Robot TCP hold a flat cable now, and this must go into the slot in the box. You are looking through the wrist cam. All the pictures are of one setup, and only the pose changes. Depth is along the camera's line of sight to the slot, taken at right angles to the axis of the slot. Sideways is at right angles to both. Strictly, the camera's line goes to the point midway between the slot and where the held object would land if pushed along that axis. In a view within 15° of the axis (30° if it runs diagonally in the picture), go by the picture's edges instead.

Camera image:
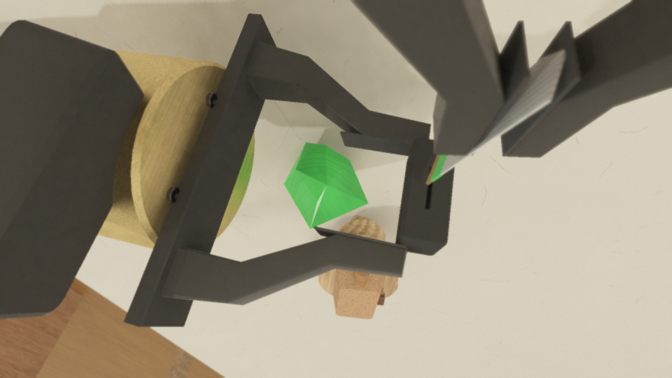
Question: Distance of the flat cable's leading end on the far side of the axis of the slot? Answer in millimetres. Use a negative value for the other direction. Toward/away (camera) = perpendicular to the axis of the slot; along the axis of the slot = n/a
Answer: 4.6

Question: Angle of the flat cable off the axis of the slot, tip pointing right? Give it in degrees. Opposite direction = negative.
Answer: -10.9

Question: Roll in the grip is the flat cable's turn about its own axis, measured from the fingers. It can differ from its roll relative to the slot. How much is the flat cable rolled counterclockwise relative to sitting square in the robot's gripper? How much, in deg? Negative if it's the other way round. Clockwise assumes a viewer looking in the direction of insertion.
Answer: -21.4

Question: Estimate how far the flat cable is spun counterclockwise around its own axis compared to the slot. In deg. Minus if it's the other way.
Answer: -13.4

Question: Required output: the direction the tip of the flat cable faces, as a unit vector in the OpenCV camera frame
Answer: [-0.12, 0.23, 0.97]

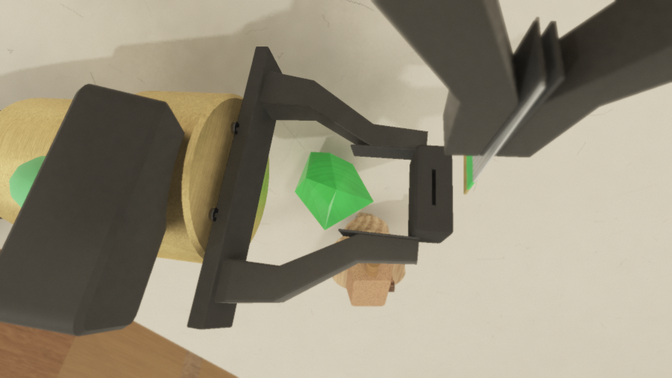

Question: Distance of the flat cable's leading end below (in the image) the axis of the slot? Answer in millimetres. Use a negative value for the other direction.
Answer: 3.9

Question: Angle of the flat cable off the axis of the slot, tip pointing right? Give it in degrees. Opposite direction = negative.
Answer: 2.8

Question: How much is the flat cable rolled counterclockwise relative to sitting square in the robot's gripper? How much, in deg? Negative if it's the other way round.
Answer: -2.7

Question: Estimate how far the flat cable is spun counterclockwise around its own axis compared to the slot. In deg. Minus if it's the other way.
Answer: -1.1

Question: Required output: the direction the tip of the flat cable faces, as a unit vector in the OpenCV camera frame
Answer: [0.09, 0.32, 0.94]

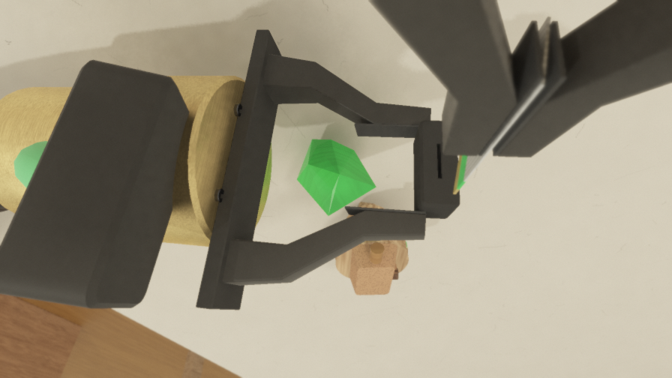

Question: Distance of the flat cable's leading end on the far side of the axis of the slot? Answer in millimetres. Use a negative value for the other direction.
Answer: -10.7

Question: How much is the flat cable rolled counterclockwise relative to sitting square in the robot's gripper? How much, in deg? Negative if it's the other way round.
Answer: -11.2

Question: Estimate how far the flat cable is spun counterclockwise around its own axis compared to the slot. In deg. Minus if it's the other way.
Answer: -11.2

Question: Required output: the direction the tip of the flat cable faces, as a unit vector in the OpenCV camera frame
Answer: [0.04, 0.32, 0.95]

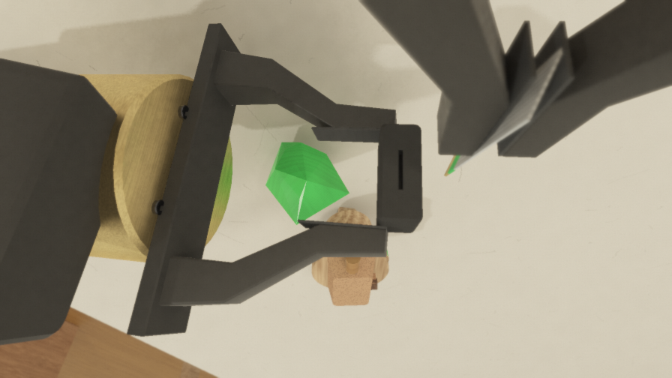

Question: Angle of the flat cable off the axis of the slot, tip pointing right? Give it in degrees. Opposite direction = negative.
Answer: -4.9

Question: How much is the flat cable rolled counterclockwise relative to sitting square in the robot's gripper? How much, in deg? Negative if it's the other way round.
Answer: -25.5

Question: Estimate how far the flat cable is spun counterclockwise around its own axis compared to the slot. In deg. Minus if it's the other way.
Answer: -25.4

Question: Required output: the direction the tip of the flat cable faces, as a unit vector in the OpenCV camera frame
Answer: [0.04, 0.13, 0.99]

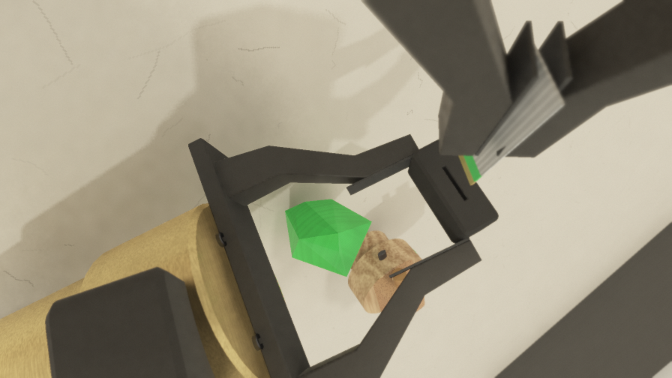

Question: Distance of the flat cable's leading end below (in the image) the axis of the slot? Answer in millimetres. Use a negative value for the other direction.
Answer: 0.2

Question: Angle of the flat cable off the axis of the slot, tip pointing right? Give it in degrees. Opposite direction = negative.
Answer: 2.3

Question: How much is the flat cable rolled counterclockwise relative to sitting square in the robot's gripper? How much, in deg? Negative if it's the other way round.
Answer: 19.9

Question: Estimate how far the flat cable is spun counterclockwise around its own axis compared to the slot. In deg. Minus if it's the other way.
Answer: -11.2

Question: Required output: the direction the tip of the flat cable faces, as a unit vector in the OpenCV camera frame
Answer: [0.08, 0.22, 0.97]
